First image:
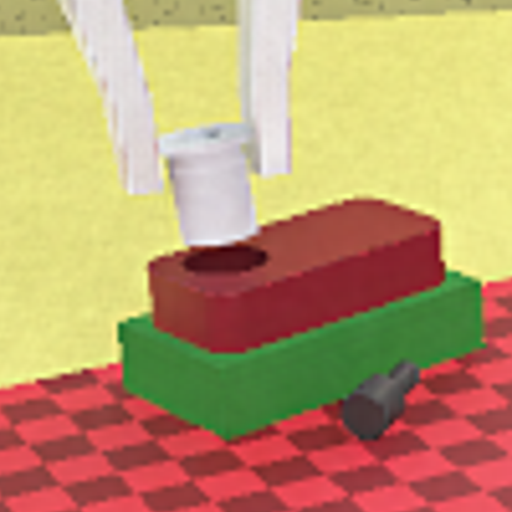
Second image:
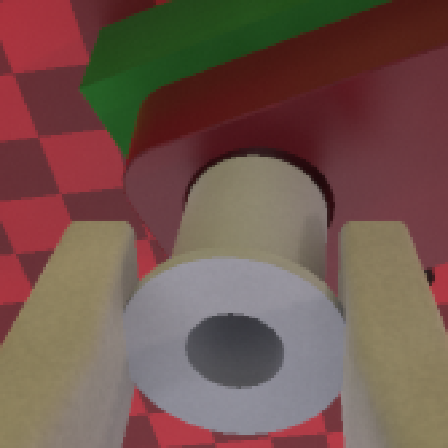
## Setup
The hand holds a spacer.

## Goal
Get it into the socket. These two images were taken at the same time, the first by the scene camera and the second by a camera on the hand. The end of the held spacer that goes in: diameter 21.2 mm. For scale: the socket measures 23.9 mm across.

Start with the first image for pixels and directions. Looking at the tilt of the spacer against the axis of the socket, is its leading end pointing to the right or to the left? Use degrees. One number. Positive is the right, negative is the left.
5
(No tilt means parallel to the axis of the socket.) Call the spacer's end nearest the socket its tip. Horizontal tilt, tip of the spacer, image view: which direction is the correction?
Left
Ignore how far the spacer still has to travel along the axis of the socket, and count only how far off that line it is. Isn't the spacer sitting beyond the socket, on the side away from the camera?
Yes
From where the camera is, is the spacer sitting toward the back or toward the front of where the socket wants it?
back
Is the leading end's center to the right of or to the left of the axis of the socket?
Left
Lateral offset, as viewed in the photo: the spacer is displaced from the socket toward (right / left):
Left
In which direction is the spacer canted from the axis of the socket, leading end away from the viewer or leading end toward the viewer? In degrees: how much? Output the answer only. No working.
Toward, 5°
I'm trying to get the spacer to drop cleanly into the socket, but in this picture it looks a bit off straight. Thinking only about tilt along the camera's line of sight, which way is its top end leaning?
Away from the camera
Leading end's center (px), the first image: (220, 235)
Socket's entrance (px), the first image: (225, 260)
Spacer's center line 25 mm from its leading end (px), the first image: (203, 147)
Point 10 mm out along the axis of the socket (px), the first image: (222, 225)
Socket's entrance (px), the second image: (259, 207)
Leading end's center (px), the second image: (256, 216)
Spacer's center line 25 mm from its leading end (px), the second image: (237, 333)
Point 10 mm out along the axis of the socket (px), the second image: (257, 252)
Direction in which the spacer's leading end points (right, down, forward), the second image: [0.07, -0.49, 0.87]
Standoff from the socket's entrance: 5.9 mm
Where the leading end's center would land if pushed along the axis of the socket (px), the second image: (257, 190)
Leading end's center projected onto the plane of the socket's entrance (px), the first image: (222, 256)
